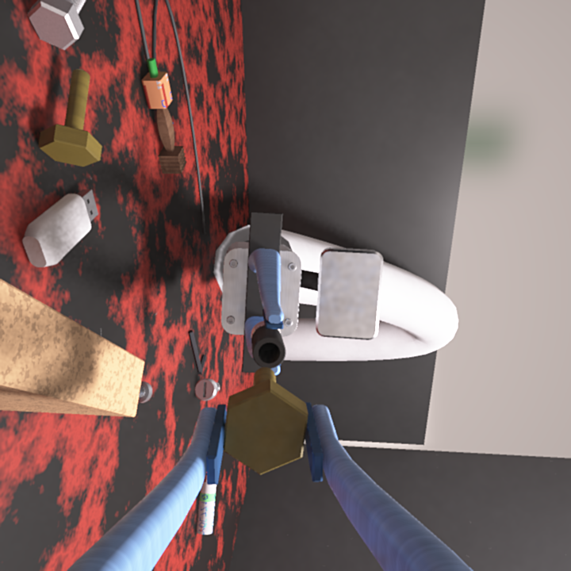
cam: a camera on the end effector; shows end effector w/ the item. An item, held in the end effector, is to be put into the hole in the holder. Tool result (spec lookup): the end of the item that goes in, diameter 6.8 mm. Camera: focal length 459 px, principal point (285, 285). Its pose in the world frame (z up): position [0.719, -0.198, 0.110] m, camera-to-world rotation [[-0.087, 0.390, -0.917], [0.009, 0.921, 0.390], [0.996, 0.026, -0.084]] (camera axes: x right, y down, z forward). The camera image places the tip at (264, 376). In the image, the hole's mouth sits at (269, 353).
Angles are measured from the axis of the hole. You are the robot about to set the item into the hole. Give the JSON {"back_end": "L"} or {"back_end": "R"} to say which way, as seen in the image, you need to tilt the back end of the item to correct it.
{"back_end": "R"}

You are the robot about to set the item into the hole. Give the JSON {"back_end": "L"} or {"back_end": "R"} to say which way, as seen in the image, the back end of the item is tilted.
{"back_end": "L"}

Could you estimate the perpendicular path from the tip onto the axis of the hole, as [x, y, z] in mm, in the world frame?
[-1.0, -2.2, 2.4]

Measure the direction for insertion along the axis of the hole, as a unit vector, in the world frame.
[-0.96, 0.23, -0.18]

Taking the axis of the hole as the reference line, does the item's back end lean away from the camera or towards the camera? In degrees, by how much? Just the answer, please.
Away, 1 degree

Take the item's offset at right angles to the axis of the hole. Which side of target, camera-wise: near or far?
Far.

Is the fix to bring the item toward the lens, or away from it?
Toward the lens, 1.9 mm.

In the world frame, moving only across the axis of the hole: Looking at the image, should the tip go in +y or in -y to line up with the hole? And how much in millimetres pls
-y, 2.2 mm

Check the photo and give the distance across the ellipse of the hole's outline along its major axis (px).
22 px

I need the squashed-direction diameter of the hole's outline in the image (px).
21 px

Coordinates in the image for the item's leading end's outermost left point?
(257, 377)

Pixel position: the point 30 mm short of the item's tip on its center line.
(265, 421)

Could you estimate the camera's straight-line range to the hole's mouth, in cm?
16.1 cm

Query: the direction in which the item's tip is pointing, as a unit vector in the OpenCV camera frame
[-0.05, -0.18, 0.98]

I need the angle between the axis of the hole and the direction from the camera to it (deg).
18 degrees

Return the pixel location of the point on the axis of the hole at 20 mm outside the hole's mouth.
(273, 373)

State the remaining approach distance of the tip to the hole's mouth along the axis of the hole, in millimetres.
16.3 mm

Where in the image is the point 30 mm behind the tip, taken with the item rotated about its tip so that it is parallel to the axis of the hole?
(270, 419)

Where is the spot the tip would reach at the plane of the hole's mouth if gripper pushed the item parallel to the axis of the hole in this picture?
(262, 359)
